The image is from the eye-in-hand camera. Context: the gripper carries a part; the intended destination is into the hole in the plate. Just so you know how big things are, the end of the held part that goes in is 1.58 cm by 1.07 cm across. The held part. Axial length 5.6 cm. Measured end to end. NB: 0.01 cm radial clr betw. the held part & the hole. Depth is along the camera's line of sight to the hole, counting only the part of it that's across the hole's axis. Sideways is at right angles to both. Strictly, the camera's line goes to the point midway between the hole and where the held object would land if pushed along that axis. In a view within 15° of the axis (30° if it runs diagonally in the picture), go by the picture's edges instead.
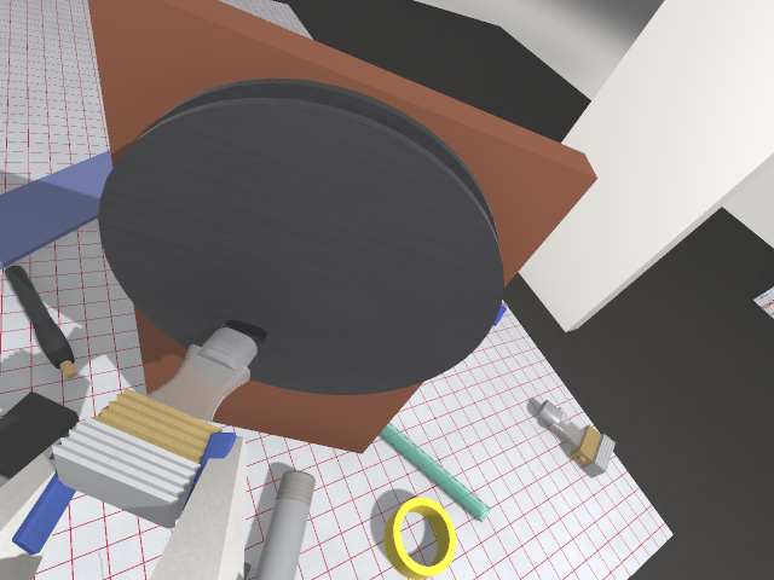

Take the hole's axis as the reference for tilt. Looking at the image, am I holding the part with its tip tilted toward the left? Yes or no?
No
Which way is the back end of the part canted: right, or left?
It's canted left.
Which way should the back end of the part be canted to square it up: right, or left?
It should be canted right.
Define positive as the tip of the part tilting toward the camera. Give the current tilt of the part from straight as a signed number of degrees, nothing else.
-9
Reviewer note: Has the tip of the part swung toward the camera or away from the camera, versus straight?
The tip has swung 9° away from the camera.
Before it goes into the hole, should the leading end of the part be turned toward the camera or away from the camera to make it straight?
toward
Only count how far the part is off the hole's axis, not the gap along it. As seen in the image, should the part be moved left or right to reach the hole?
Right
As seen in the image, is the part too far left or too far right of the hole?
Too far left
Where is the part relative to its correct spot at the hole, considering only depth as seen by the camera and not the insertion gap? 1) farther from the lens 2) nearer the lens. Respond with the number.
1
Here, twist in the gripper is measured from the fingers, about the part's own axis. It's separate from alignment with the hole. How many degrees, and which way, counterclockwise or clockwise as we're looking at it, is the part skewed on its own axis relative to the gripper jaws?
21 degrees clockwise
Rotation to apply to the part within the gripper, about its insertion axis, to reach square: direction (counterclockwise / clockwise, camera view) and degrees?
counterclockwise, 21°
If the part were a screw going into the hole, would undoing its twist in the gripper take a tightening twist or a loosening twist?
It would take a loosening twist of 21 degrees.
